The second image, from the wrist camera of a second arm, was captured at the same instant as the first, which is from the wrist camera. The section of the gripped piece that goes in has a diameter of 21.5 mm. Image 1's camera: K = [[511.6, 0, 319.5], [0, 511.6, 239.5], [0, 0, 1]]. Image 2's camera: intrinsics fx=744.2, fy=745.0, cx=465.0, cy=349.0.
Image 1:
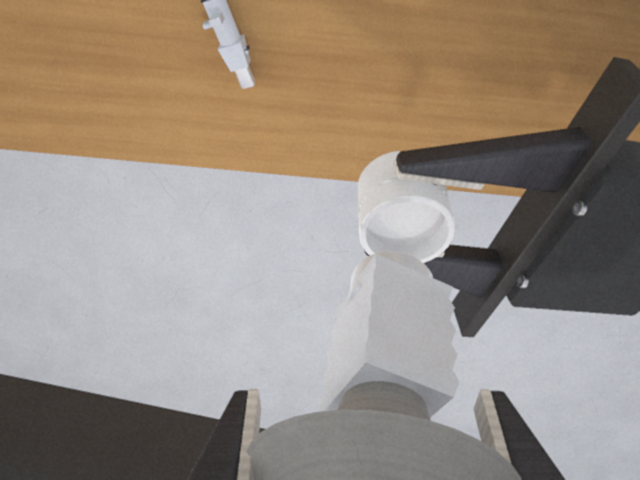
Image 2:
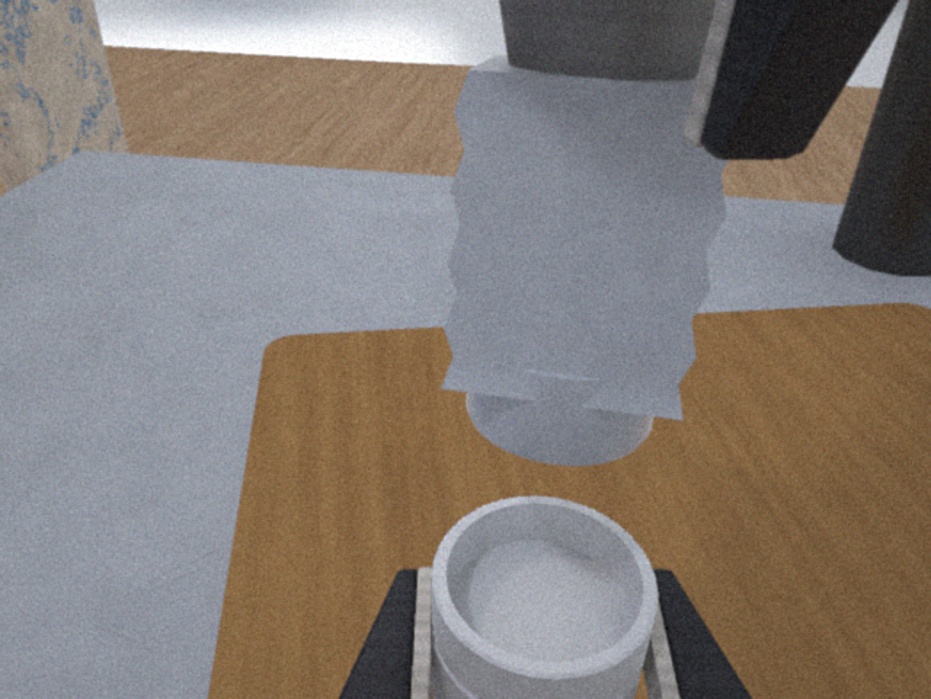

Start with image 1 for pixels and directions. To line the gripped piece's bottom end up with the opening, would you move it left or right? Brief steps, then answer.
Tip at (392, 280), opening at (406, 234)
Gap along the axis ≈ 20.2 mm
Pushed straight in, it lands at (387, 229)
Its miss has a component of 18.7 px left
Scale that way ≈ 3.44 px/mm
Offset = 18.7 / 3.44 = 5.4 mm
Final answer: Right
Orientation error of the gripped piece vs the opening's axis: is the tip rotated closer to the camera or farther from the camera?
Farther
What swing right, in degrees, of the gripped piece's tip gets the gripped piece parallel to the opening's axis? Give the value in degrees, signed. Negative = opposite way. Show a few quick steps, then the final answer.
Tip at (392, 280)
50 mm back along its center line: (380, 462)
If it were straight, that would be at (410, 472)
The difference has a component of 28.1 px left
At about 5.24 px/mm, that's 28.1 / 5.24 = 5.4 mm
Its tail end leans asin(5.4 / 50) = 6° that way, so its tip points right
Final answer: -6
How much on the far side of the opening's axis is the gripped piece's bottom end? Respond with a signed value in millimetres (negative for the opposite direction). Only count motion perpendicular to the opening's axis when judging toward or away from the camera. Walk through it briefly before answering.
Image 1: tip at (392, 280), opening at (406, 234)
Image 2: tip at (557, 415), opening at (544, 573)
Let g be the gap along the axis, d the offset away from image 1's camera, and s the offset to the right in image 1
s ≈ -5.4 mm
In image 1 it looks 11.6 mm out along the axis: 0.68 g + 0.73 d + 0.02 s = 11.6
In image 2 it looks 17.8 mm out along the axis: 0.65 g - 0.42 d - 0.63 s = 17.8
Solving: g = 20.3 mm, d = -2.9 mm
Final answer: -2.9
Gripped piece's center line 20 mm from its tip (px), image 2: (577, 251)
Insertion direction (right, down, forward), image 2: [-0.02, 0.84, 0.55]
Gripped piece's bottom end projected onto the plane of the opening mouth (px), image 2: (543, 536)
